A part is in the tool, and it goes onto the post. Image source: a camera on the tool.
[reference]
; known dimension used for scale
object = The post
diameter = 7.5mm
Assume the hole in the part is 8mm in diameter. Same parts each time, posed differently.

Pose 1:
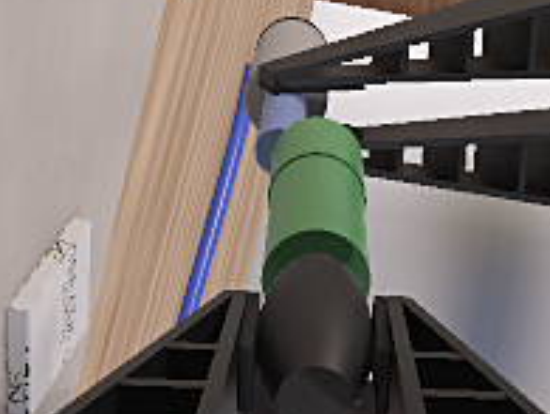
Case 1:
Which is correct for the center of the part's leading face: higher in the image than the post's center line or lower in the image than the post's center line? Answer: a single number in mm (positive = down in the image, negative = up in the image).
1
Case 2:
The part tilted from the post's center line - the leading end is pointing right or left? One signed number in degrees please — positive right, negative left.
0
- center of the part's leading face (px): (317, 160)
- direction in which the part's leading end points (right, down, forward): [-0.01, -0.39, 0.92]

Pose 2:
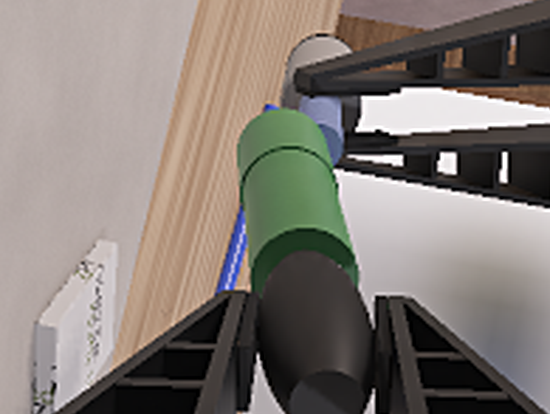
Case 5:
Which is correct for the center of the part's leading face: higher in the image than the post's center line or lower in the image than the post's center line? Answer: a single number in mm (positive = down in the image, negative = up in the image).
1
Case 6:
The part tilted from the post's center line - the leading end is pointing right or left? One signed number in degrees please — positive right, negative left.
-5
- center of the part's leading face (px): (281, 152)
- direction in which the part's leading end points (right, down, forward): [-0.09, -0.41, 0.91]

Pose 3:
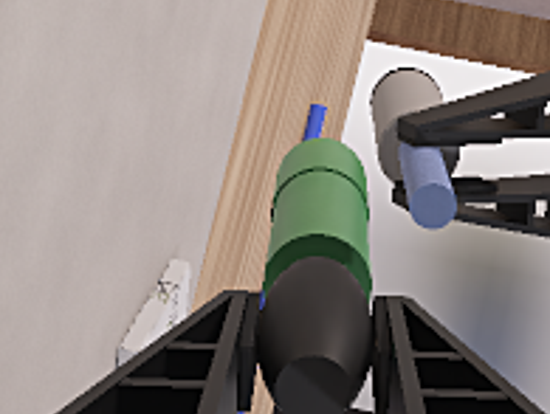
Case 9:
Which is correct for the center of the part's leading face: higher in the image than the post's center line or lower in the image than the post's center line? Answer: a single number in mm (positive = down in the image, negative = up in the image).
-4
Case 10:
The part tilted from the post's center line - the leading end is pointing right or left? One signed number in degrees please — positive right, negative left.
0
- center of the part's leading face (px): (321, 181)
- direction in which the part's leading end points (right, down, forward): [-0.01, -0.34, 0.94]

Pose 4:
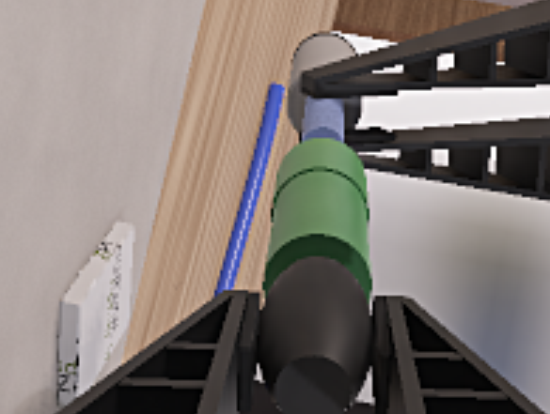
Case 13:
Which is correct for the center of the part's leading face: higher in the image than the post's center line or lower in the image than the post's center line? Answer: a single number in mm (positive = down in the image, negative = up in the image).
0
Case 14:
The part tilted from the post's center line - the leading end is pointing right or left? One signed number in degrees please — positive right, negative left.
0
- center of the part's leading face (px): (321, 181)
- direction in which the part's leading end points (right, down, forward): [-0.01, -0.34, 0.94]

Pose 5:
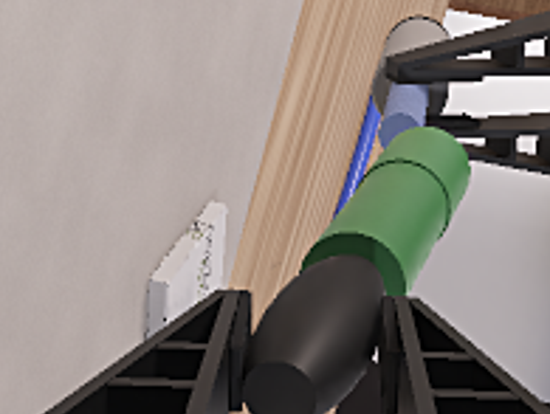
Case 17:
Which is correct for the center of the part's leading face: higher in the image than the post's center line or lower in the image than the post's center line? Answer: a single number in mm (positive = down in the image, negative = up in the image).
0
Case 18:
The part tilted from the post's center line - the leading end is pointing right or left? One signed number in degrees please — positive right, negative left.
8
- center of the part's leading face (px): (425, 170)
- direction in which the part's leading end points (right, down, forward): [0.22, -0.36, 0.90]

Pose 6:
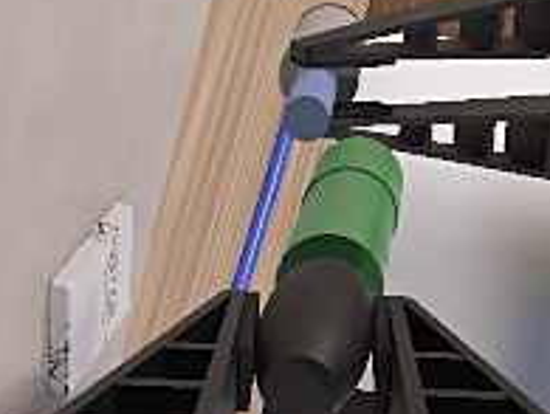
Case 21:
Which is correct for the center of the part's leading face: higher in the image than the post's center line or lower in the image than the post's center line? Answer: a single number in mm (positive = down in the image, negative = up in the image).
8
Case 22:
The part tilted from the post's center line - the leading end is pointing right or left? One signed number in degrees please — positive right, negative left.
3
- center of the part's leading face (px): (358, 180)
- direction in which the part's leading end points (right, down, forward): [0.08, -0.34, 0.94]

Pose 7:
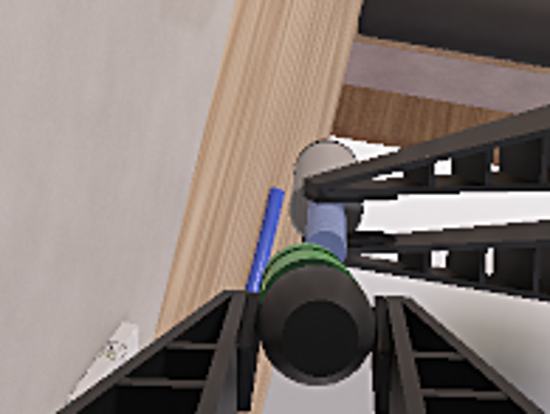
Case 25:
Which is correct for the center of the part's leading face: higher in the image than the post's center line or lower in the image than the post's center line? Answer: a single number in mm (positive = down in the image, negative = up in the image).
-1
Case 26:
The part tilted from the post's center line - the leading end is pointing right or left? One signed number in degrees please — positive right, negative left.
-2
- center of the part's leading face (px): (304, 286)
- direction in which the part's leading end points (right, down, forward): [-0.05, -0.09, 1.00]

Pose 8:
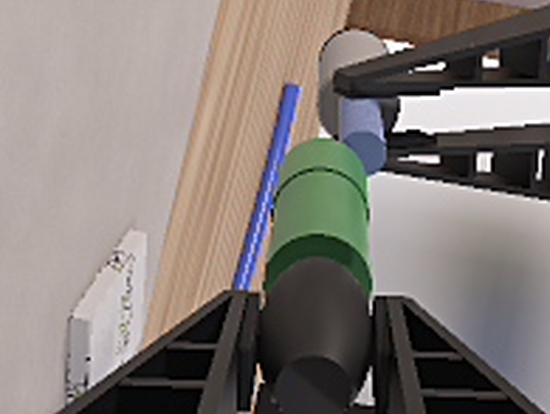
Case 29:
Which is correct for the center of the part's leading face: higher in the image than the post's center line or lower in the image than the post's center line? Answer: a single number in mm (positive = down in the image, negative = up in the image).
4
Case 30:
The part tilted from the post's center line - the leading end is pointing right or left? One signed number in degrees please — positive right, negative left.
0
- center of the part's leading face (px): (321, 181)
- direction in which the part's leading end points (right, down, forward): [-0.01, -0.34, 0.94]
